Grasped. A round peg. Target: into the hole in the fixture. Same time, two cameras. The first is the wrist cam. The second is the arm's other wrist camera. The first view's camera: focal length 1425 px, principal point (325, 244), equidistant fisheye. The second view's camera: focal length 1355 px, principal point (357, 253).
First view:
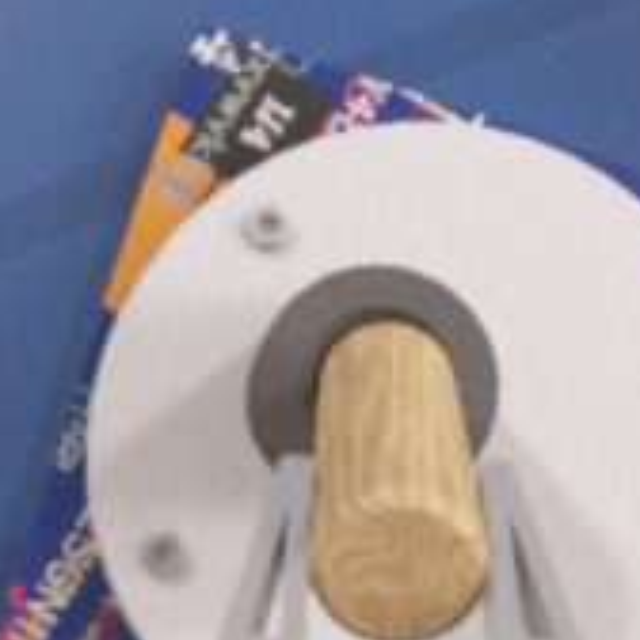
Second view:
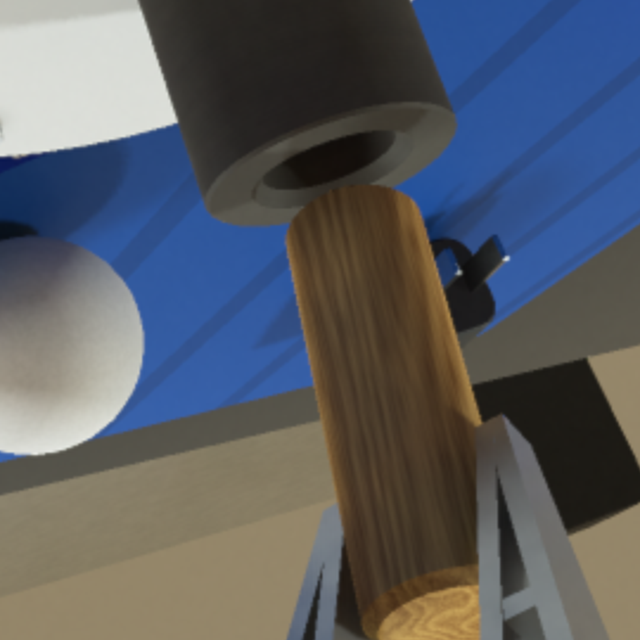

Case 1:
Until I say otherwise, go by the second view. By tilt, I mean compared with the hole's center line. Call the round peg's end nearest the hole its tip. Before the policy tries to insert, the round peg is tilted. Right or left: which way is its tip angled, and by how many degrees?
Right, 4.4 degrees
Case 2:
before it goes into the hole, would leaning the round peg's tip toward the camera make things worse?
no
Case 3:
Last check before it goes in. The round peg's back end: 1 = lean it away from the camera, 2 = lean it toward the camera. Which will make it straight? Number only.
1
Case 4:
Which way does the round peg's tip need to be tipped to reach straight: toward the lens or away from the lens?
Toward the lens, by 24.1°.
